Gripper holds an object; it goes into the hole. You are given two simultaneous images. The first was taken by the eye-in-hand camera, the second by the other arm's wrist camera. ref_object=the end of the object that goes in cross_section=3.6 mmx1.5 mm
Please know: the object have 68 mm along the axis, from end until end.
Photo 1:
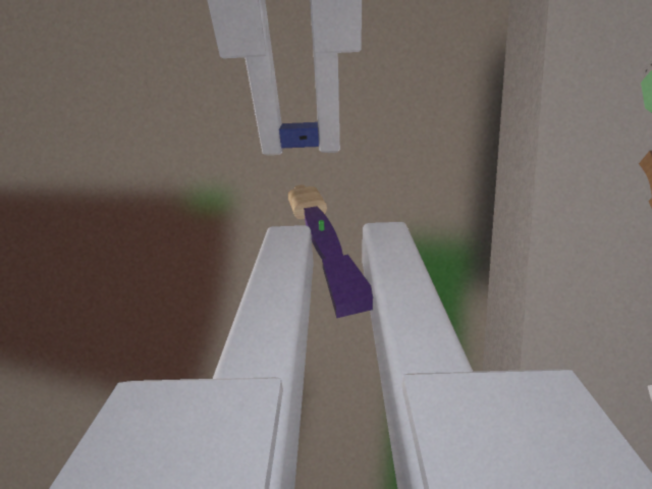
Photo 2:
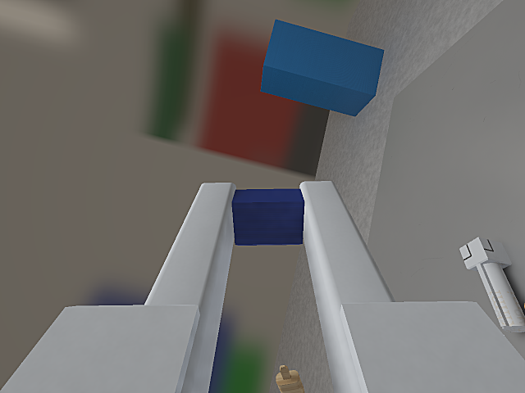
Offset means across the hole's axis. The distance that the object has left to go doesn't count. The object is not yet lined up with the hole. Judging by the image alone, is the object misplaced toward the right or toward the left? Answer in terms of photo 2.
Toward the right
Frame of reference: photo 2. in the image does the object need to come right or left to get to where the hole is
left
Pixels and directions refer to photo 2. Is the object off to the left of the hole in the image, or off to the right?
It's off to the right.
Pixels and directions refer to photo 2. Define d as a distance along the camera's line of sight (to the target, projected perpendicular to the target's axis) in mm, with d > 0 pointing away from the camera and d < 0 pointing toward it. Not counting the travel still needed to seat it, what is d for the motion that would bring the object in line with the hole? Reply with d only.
-1
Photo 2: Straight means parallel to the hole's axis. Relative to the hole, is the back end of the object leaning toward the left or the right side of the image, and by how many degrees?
Toward the right side, 15 degrees
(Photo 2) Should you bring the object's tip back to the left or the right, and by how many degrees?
The right, 15°
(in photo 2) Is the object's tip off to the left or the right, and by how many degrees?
The left, 15°
